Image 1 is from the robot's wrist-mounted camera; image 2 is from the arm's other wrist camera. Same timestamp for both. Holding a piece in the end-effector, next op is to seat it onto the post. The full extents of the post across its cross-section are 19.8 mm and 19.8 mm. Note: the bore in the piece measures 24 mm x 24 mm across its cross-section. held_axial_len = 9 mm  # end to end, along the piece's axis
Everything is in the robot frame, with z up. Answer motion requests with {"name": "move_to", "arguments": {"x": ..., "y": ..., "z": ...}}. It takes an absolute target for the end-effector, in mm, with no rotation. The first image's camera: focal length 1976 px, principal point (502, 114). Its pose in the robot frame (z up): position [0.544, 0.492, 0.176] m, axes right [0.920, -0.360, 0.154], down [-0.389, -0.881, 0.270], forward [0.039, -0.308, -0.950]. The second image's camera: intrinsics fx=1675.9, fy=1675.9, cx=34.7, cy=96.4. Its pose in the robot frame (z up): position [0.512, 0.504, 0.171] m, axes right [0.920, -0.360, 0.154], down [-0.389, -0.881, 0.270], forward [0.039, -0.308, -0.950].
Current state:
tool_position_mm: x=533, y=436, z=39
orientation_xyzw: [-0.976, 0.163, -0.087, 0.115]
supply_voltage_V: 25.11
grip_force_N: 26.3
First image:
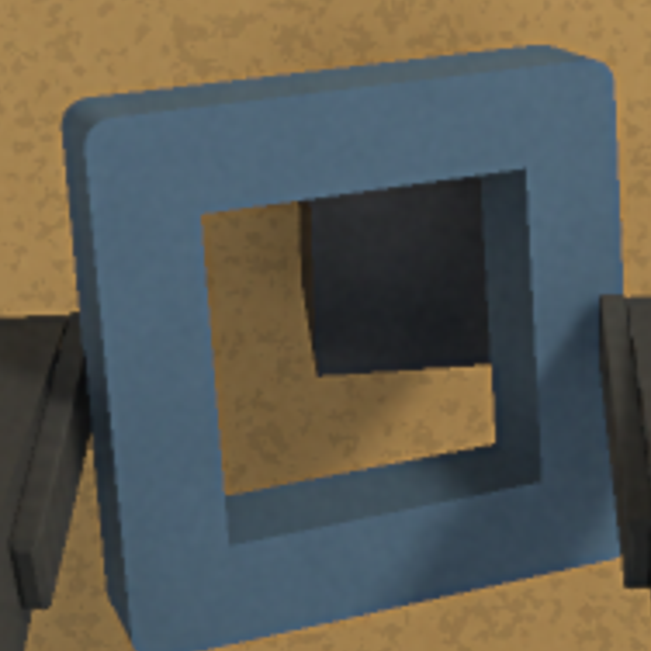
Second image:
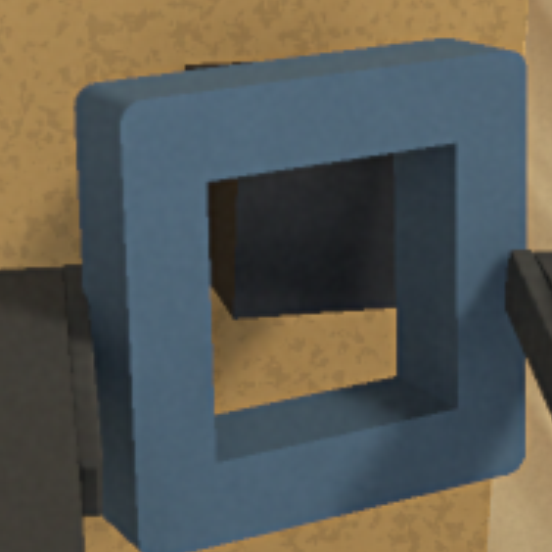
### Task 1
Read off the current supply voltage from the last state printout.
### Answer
25.11 V

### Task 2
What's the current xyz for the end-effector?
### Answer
x=533, y=436, z=39

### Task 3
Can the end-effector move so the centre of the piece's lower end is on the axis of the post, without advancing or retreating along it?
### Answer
{"name": "move_to", "arguments": {"x": 541, "y": 434, "z": 39}}
